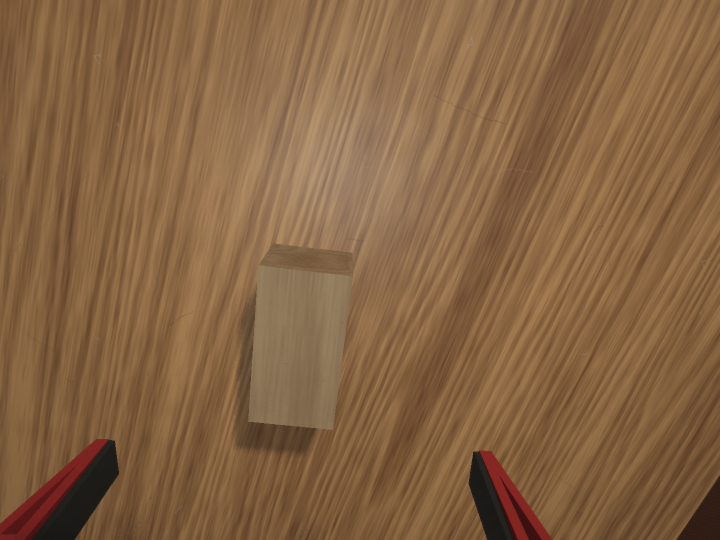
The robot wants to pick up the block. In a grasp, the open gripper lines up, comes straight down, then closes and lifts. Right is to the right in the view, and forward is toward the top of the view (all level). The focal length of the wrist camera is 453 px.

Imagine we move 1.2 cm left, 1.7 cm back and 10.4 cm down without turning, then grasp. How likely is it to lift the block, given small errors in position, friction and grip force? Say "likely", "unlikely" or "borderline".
likely

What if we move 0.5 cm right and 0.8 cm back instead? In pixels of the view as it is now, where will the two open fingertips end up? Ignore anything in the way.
[143, 481] and [488, 491]

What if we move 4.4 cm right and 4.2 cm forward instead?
[290, 295] and [677, 312]

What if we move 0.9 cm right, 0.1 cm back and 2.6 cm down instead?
[189, 398] and [476, 408]

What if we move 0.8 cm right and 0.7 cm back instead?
[155, 479] and [500, 488]

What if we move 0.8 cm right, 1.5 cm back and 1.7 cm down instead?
[181, 459] and [477, 468]
